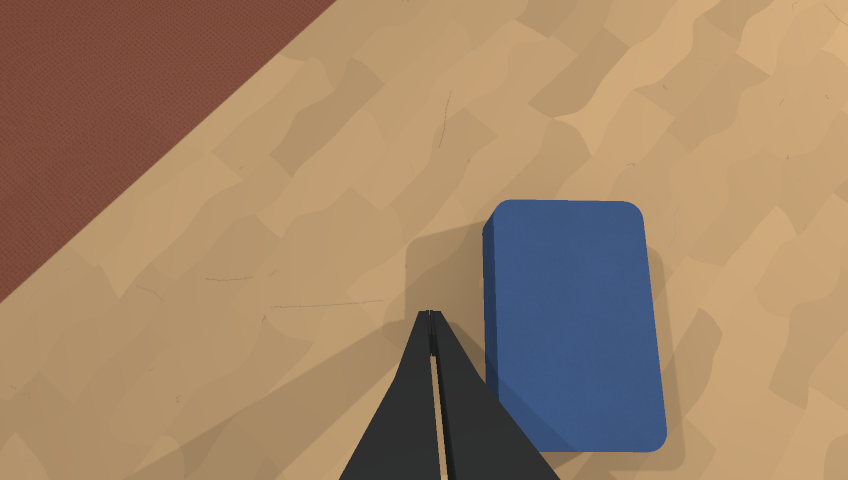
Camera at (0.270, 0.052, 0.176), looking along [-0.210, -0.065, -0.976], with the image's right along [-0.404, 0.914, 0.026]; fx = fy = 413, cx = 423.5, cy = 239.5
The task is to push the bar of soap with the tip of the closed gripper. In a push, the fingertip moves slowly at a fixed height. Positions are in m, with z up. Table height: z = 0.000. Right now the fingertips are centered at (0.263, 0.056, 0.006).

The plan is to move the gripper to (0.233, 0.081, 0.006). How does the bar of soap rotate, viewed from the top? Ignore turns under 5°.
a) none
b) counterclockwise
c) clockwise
c

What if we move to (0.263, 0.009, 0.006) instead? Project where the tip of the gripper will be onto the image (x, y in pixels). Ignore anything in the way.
(323, 272)

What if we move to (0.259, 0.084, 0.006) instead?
(496, 339)

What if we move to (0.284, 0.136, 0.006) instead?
(599, 459)

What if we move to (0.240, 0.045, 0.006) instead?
(427, 258)

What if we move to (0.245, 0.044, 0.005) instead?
(419, 267)
